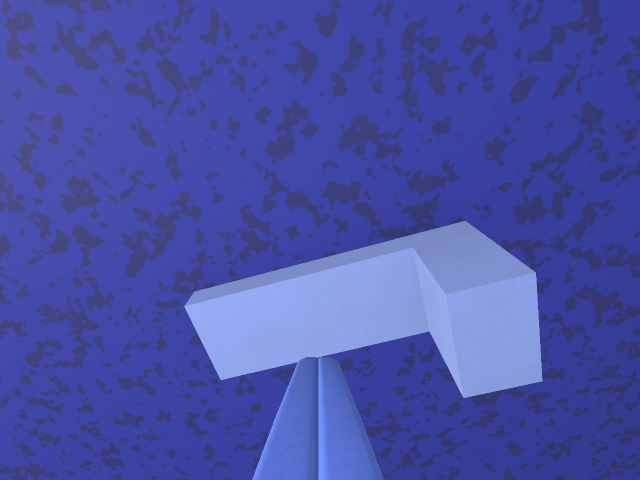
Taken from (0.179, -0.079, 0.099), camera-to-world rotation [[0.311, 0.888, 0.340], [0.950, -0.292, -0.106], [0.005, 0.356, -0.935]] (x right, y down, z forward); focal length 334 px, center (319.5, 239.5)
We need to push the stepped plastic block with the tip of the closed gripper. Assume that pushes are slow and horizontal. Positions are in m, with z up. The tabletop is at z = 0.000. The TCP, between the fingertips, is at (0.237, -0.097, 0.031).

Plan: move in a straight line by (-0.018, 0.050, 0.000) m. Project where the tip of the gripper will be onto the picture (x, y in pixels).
(508, 248)

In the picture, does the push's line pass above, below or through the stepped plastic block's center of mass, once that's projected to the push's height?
Above it

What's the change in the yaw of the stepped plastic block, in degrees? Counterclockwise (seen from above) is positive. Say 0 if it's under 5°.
-12
